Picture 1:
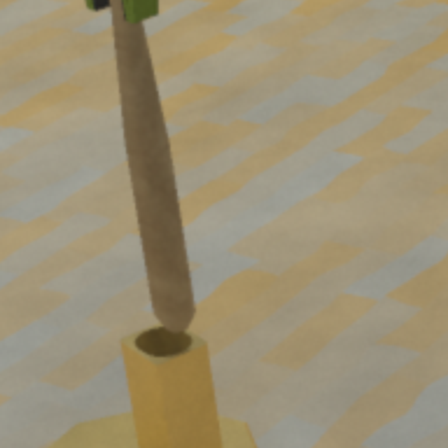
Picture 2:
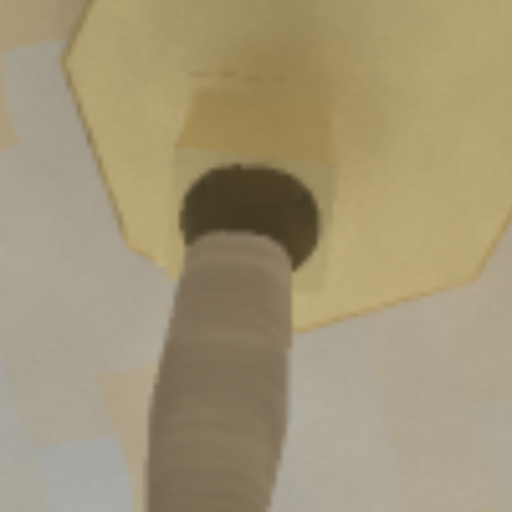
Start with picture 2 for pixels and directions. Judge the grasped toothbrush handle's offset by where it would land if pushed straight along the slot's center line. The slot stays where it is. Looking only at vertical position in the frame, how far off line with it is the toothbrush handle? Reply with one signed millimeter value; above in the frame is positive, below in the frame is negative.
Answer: -3.8 mm
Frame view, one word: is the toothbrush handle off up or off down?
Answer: down
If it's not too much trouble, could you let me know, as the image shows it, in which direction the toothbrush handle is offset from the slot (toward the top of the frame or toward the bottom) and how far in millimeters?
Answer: Toward the bottom of the frame, 3.8 mm
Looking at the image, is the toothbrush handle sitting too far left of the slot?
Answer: Yes
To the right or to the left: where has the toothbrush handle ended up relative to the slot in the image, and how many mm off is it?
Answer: To the left, 1.3 mm
